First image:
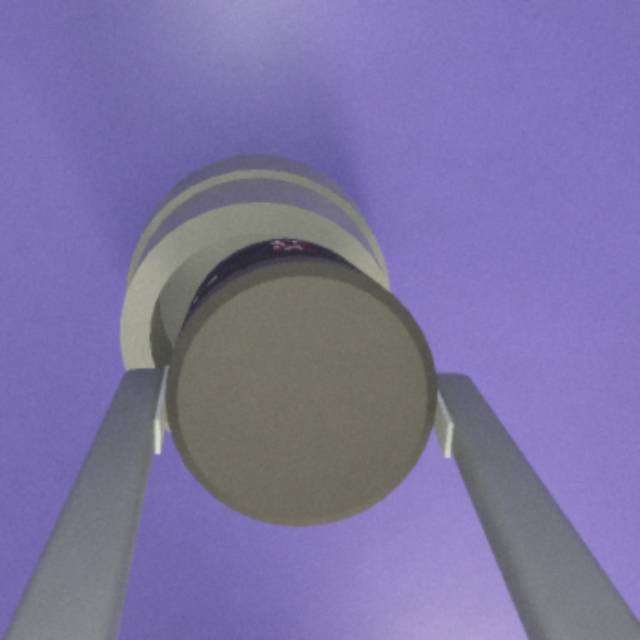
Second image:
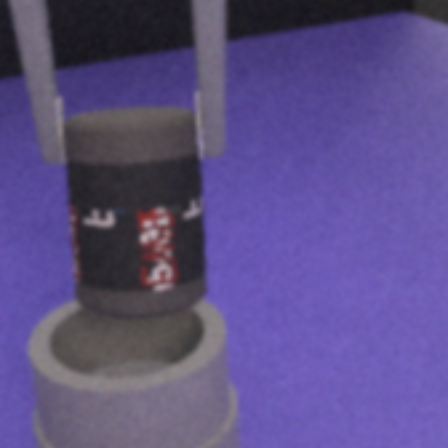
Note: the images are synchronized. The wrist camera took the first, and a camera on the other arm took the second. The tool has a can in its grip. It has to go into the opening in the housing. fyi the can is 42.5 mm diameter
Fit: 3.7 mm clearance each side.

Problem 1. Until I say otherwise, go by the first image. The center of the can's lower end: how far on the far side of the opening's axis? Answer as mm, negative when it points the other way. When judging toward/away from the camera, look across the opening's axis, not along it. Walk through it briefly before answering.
The first image: leading end at (283, 336), opening at (258, 340)
The second image: leading end at (141, 298), opening at (126, 333)
Let g be the gap along the axis, d the offset away from the first image's camera, and s the offset to the right in the first image
s ≈ 5.5 mm
In the first image it looks -0.6 mm out along the axis: 0.36 g + 0.93 d - 0.03 s = -0.6
In the second image it looks 10.5 mm out along the axis: 0.86 g - 0.51 d - 0.06 s = 10.5
Solving: g = 10.0 mm, d = -4.3 mm
Answer: -4.3
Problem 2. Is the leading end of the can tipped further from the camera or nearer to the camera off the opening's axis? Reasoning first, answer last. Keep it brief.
If it were straight, the can would be seen about 21° from end-on
It's seen about 10° from end-on
Its back end leans 21 - 10 = 11° nearer to the camera, so its leading end points further from the camera
Answer: Further
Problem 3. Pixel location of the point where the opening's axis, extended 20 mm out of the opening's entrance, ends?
(260, 374)
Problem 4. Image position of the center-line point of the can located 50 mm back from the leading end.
(298, 387)
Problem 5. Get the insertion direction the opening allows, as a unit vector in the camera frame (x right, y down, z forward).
[-0.01, -0.39, 0.92]
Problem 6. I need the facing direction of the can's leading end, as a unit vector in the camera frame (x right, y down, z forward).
[-0.02, -0.21, 0.98]
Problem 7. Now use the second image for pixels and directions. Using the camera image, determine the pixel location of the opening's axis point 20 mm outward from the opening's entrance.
(120, 278)
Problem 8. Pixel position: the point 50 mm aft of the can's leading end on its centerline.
(132, 144)
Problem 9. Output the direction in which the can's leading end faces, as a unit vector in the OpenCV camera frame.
[0.06, 0.99, 0.15]
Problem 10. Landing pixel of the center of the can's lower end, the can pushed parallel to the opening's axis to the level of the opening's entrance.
(144, 325)
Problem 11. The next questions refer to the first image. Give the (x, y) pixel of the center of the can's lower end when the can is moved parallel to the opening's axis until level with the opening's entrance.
(281, 320)
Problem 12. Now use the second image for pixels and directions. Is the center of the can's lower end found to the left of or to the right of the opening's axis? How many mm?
Right, 5.9 mm
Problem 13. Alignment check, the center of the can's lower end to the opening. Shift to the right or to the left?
Left
